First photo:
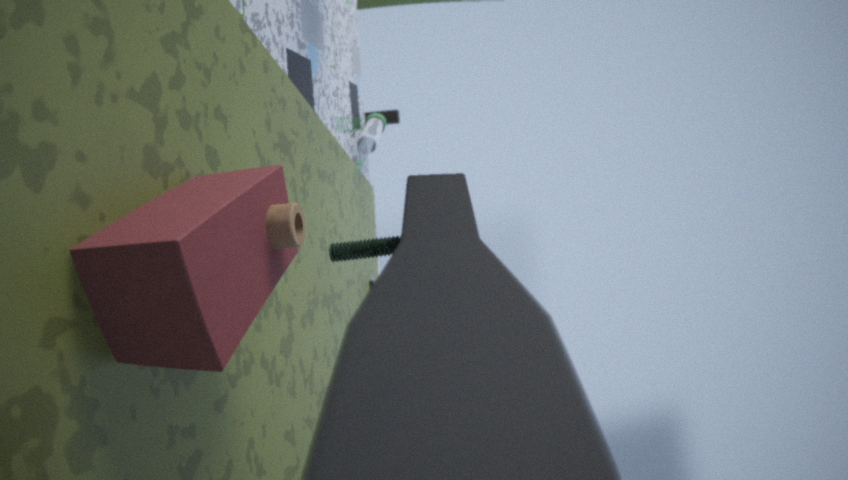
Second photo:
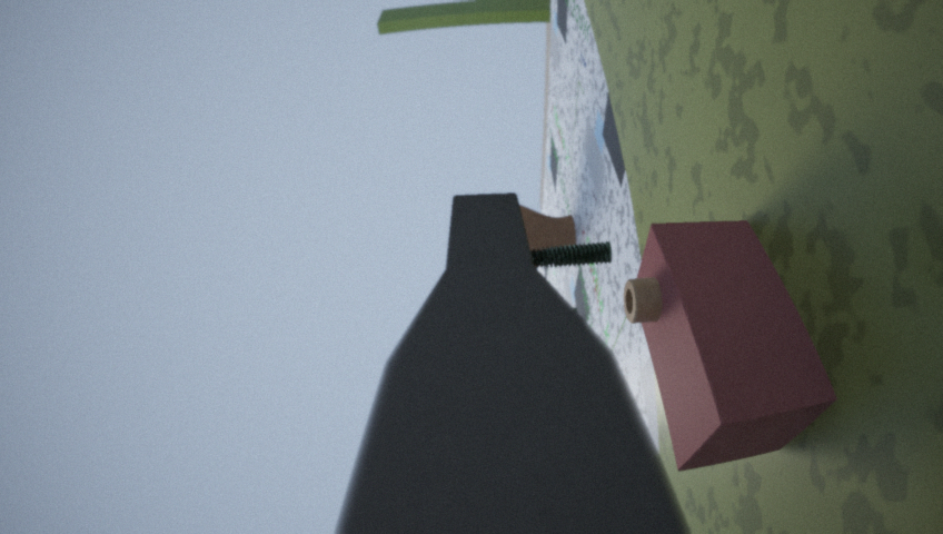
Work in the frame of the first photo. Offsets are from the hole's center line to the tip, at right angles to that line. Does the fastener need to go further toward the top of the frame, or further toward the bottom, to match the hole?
Further toward the top
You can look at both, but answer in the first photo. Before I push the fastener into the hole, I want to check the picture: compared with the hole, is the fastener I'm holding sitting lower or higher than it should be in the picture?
lower
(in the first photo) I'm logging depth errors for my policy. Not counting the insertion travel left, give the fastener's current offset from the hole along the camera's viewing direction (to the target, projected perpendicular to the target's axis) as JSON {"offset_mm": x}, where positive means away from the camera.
{"offset_mm": 9.1}
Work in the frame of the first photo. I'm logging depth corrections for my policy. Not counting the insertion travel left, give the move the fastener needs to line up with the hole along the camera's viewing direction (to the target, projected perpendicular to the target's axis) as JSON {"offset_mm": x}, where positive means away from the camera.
{"offset_mm": -9.1}
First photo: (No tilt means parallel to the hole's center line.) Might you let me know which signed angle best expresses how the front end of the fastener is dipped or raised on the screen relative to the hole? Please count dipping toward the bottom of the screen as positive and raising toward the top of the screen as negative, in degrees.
+3°
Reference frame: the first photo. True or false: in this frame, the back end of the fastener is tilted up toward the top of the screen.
True
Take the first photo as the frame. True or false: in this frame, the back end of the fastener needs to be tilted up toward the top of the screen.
False
